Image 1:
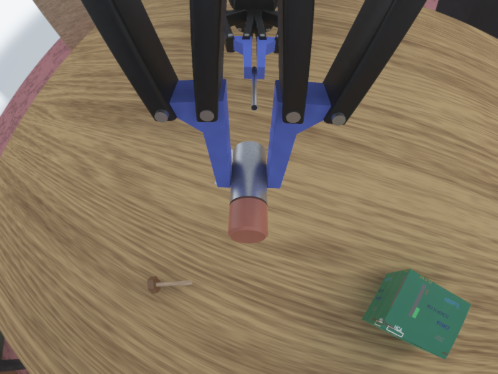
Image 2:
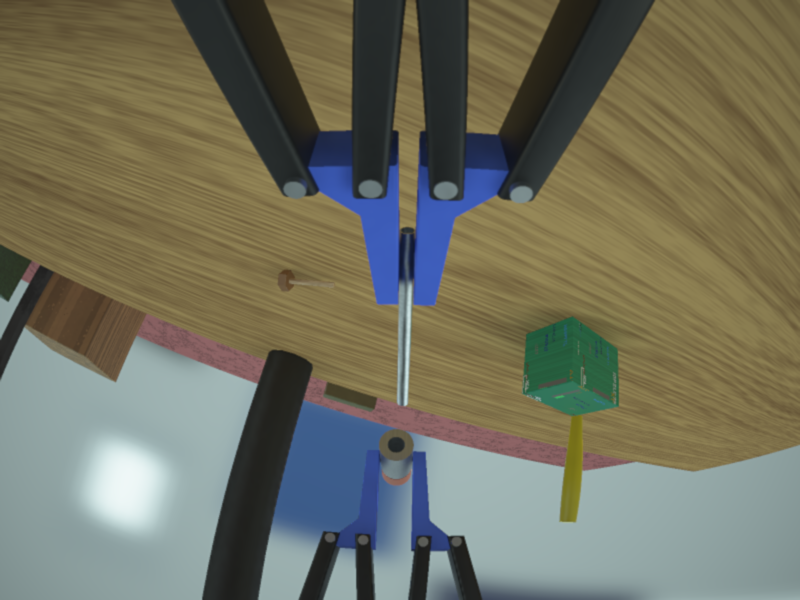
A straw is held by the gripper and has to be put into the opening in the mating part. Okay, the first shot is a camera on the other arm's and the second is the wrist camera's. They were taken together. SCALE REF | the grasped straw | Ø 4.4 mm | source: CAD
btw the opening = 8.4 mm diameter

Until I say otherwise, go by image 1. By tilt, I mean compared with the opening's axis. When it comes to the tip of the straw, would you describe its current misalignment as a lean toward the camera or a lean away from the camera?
Toward
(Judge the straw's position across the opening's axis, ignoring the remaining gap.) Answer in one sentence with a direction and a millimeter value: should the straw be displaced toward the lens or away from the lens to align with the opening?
It should be displaced 2.9 mm toward the lens.
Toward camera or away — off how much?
2.9 mm away from the camera.
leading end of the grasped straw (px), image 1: [254, 107]
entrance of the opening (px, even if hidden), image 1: [249, 152]
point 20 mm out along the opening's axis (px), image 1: [249, 125]
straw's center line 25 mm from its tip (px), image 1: [254, 91]
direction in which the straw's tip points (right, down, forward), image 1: [-0.02, 0.72, -0.69]
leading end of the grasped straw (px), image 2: [402, 401]
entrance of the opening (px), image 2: [396, 444]
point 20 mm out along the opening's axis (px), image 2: [396, 428]
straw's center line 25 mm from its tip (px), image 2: [404, 358]
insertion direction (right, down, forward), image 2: [0.00, 0.67, 0.75]
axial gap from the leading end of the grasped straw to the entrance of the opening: 40.3 mm
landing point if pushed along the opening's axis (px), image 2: [401, 439]
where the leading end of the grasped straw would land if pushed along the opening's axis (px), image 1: [254, 156]
